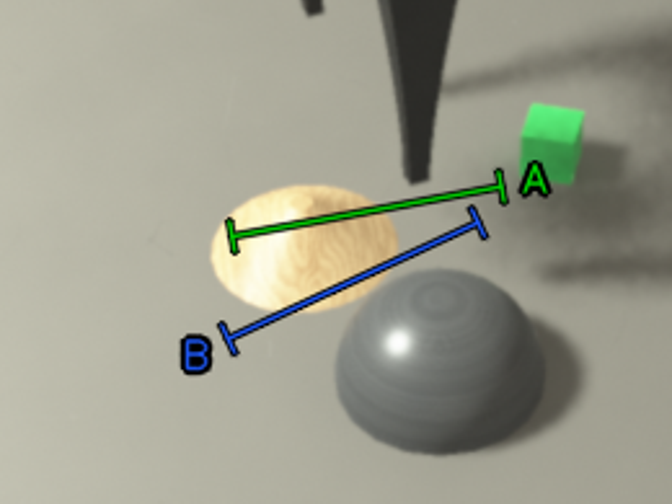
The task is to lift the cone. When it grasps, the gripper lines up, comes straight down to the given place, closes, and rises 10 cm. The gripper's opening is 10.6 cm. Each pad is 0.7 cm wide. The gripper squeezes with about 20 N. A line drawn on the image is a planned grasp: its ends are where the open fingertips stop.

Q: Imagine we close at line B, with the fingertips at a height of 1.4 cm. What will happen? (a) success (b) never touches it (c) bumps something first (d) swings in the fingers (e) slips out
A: b
